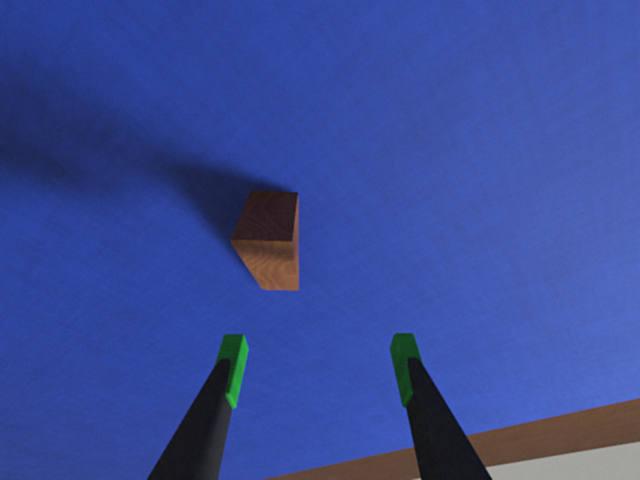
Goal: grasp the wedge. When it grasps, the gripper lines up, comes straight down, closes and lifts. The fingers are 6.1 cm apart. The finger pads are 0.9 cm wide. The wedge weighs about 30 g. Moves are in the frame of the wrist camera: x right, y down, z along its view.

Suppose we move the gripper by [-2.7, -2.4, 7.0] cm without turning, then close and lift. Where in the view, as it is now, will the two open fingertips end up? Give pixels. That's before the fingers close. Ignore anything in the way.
[235, 268] and [325, 267]

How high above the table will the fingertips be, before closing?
0.3 cm

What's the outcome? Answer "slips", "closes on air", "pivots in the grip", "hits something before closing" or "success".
success

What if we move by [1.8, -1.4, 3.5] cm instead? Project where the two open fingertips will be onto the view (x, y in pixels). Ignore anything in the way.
[297, 292] and [408, 292]

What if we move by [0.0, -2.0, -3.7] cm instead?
[211, 319] and [425, 318]

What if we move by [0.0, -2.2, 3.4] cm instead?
[263, 278] and [374, 278]

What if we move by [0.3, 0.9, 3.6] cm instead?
[270, 332] and [380, 332]

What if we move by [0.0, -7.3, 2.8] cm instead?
[261, 182] and [377, 182]

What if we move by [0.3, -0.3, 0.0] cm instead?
[253, 334] and [398, 333]

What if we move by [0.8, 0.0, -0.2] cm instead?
[264, 343] and [411, 343]
